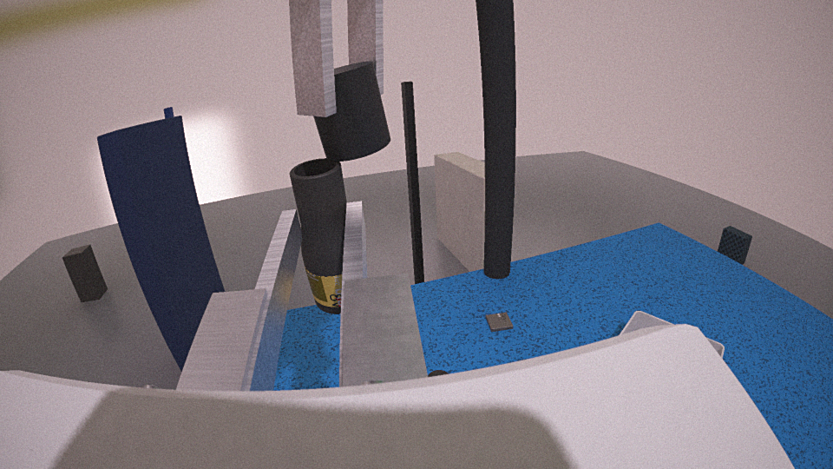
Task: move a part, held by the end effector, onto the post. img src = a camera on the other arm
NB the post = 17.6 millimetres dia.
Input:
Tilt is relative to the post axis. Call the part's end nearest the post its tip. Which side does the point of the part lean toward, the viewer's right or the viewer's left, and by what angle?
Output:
The viewer's right, 8°
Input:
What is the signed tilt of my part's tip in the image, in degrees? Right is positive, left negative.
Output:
8°
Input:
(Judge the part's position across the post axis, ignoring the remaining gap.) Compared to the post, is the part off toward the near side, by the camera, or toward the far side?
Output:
Toward the far side, 7 mm.
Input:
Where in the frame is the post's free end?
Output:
(314, 167)
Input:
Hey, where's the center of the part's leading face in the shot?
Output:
(358, 147)
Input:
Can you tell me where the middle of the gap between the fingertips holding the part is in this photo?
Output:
(343, 102)
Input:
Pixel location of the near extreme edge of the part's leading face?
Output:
(361, 158)
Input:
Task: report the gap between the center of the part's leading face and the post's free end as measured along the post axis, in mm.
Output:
2 mm
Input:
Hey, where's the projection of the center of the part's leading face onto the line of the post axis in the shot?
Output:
(313, 161)
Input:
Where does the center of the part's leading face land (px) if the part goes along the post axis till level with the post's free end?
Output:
(358, 153)
